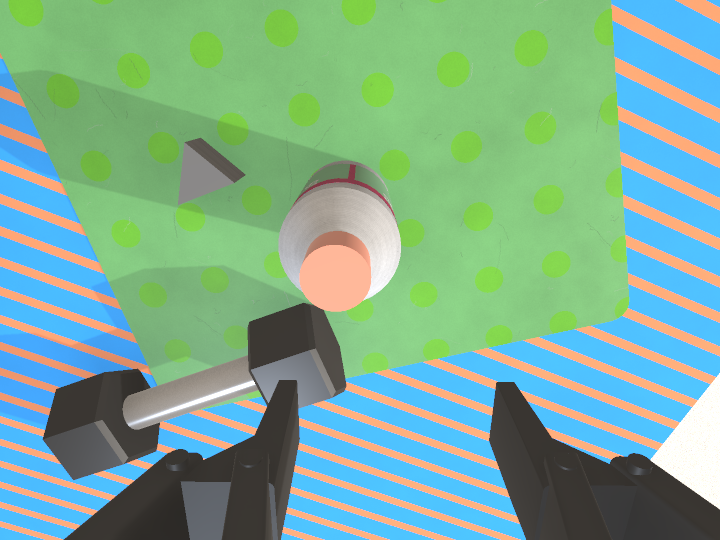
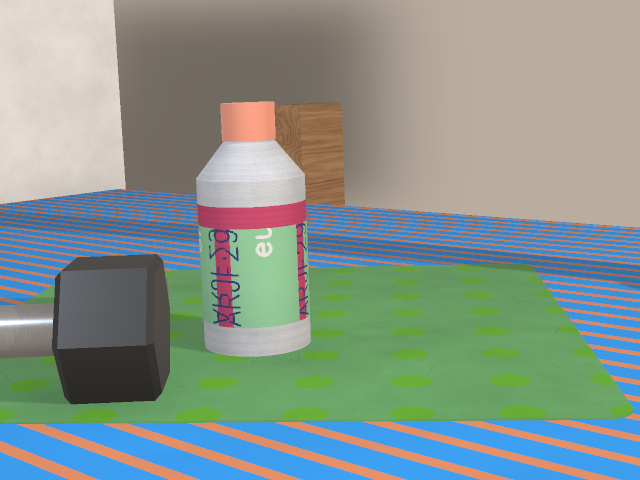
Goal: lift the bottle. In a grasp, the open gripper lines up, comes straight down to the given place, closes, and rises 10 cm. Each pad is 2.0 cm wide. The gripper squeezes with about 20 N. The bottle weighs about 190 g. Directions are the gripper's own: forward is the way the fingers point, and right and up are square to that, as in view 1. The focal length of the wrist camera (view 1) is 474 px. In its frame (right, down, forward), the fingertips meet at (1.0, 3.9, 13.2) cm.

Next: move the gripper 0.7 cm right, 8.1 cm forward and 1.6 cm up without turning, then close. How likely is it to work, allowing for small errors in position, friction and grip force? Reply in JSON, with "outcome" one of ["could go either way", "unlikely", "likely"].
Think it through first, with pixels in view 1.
Open fingertips: (338, 260) and (464, 261)
Their height above the table: 10.9 cm
Way in: a finger hits the bottle at (335, 253).
Answer: {"outcome": "unlikely"}

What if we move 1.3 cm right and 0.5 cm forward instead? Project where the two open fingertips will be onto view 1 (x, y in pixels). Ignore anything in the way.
(344, 399) and (531, 401)

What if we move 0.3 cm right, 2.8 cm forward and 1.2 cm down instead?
(319, 390) and (477, 391)

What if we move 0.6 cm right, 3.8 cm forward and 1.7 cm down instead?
(330, 383) and (477, 384)

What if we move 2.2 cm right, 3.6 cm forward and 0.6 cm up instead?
(374, 330) and (531, 332)
